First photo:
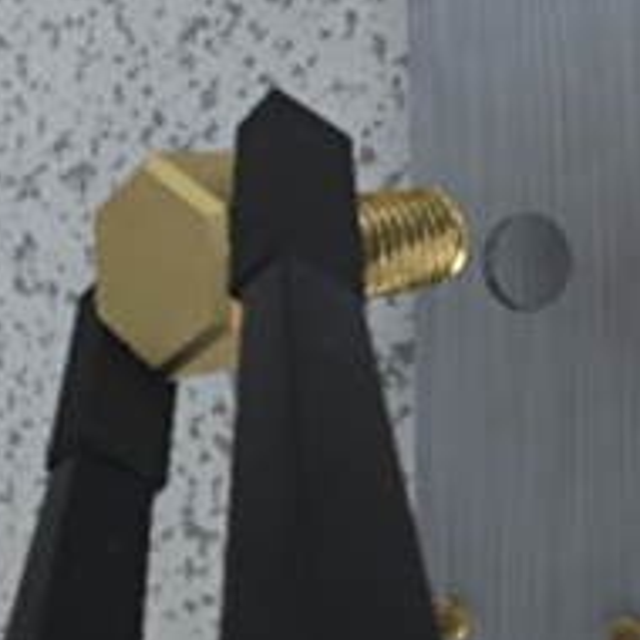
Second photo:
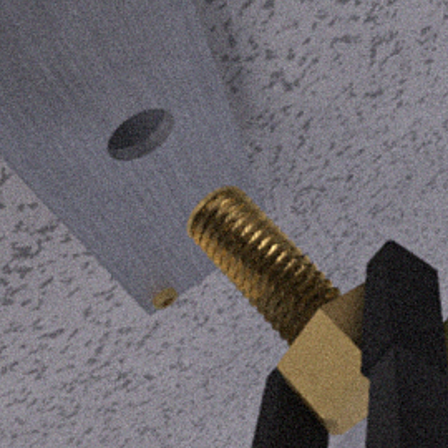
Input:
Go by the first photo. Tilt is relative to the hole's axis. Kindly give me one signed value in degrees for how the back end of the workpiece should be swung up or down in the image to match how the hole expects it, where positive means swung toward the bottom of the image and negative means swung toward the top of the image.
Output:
-4°
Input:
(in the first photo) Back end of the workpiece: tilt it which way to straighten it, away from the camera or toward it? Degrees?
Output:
Toward the camera, 6°
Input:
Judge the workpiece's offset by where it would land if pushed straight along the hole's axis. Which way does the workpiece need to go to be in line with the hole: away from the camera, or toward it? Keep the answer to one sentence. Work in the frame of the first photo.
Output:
It needs to go toward the camera.
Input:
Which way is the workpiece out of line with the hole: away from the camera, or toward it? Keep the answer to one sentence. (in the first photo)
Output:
It is out of line away from the camera.
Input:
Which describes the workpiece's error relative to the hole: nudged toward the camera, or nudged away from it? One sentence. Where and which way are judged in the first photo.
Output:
It's nudged away from the camera.
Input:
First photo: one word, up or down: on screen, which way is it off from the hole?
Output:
up
